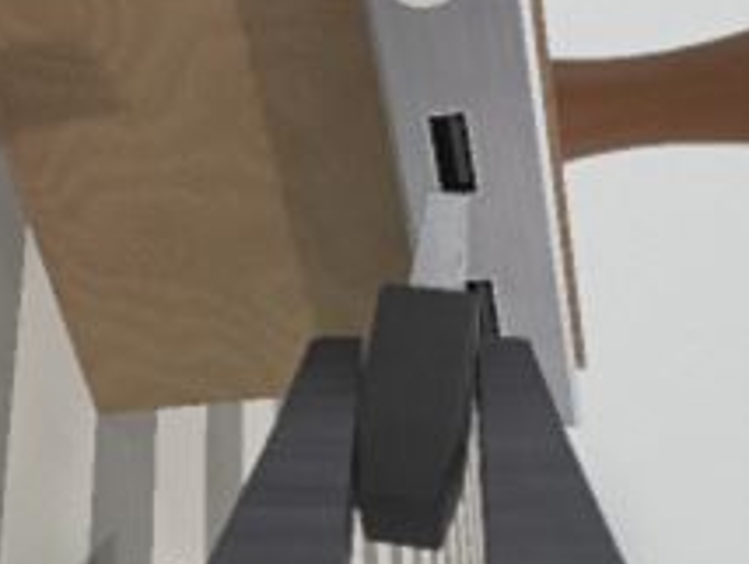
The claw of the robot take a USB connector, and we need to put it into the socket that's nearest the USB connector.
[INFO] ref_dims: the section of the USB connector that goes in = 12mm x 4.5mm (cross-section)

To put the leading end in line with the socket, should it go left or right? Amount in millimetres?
0.5 mm right
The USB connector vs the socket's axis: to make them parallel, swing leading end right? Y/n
No
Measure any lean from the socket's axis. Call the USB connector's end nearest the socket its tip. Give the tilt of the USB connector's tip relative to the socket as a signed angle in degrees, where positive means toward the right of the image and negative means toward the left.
+7°
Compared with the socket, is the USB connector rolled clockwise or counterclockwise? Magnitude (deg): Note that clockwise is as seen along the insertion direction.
8 deg clockwise
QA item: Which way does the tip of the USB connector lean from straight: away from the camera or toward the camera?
The tip leans 18° toward the camera.
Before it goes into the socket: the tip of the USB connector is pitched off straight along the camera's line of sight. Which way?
Toward the lens
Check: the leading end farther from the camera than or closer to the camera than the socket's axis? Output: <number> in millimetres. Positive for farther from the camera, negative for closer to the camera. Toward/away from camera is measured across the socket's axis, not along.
-3.6
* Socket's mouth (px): (453, 155)
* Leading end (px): (447, 225)
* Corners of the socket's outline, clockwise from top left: (426, 116), (465, 111), (478, 193), (440, 197)
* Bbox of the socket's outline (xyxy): [426, 111, 478, 197]
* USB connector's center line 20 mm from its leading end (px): (419, 398)
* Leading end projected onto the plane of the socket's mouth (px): (449, 131)
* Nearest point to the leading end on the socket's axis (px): (451, 251)
